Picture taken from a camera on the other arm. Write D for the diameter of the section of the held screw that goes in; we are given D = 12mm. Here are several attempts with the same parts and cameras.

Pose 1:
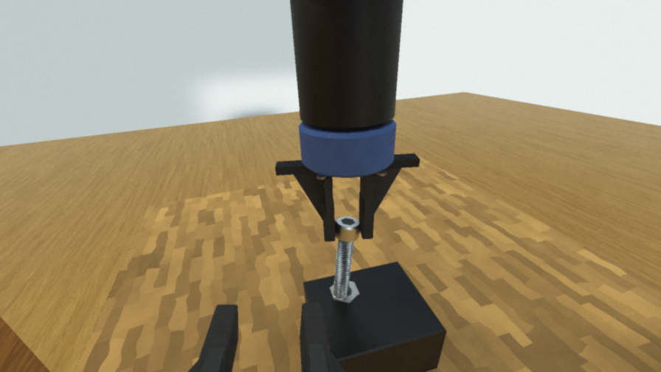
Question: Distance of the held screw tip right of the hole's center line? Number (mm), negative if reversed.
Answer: -3.6
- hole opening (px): [344, 290]
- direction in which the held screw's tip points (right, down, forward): [-0.06, 0.92, 0.39]

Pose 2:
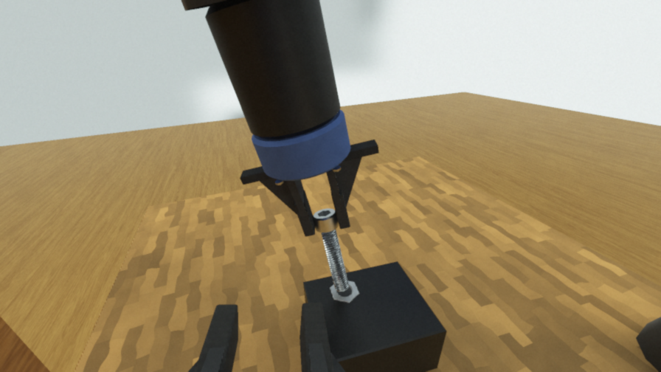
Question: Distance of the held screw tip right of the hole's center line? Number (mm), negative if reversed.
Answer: -2.0
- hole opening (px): [344, 290]
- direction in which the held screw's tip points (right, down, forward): [0.22, 0.92, 0.33]

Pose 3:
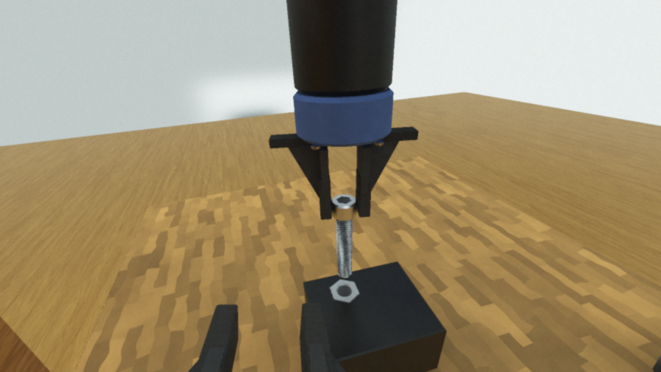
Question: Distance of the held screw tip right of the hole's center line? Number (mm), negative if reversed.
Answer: 0.4
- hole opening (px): [344, 290]
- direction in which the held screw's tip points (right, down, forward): [0.04, 0.88, 0.47]

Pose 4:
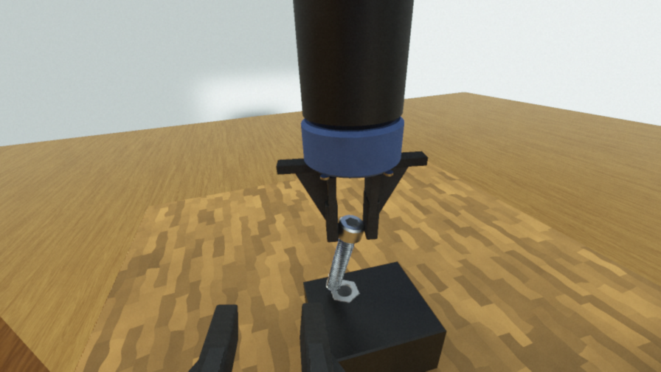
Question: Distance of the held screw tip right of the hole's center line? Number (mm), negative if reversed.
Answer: -9.5
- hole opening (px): [344, 290]
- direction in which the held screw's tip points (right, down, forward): [-0.18, 0.82, 0.54]

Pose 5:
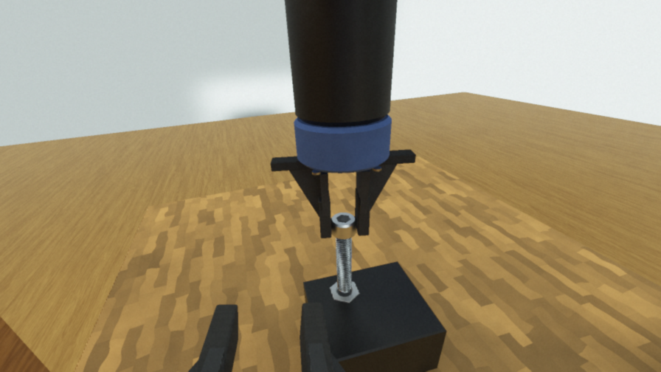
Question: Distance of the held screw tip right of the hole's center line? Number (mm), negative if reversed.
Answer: 0.0
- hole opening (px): [344, 290]
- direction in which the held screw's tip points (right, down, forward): [0.05, 0.88, 0.47]

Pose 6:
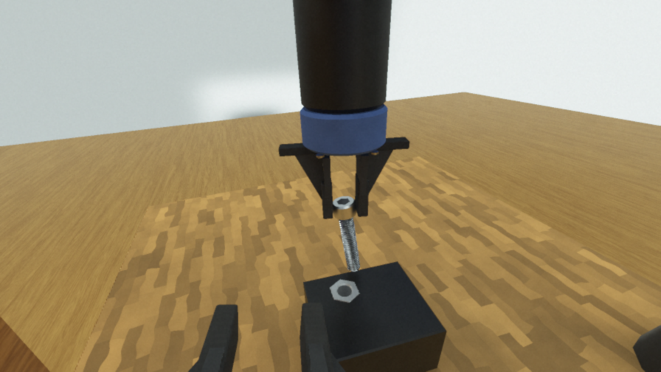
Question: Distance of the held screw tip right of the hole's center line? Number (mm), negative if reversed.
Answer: 7.9
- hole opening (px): [344, 290]
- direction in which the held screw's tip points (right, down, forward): [0.17, 0.87, 0.46]

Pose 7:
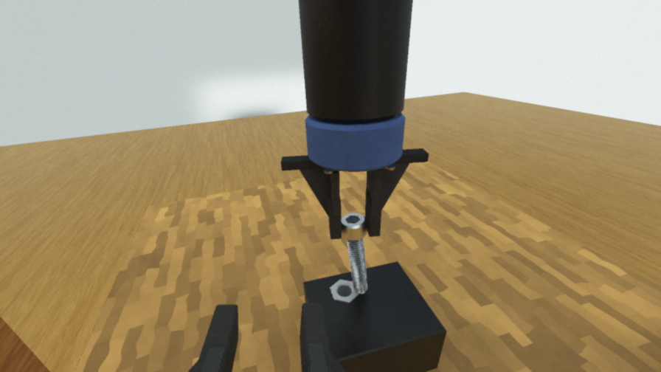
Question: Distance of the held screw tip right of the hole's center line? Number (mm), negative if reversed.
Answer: 13.3
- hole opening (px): [344, 290]
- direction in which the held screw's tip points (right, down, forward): [0.14, 0.87, 0.47]

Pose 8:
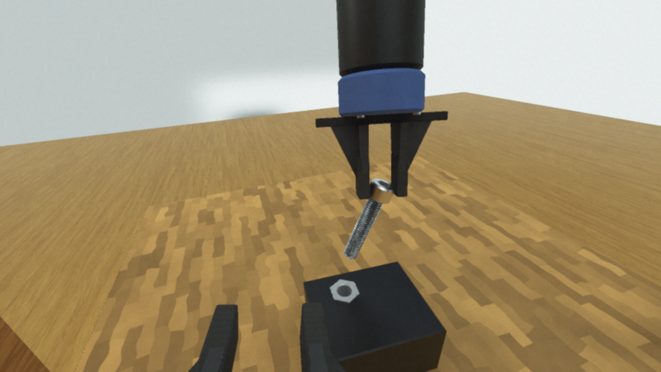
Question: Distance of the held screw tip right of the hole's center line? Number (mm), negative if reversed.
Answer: 4.6
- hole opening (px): [344, 290]
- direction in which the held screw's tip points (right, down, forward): [-0.32, 0.84, 0.43]
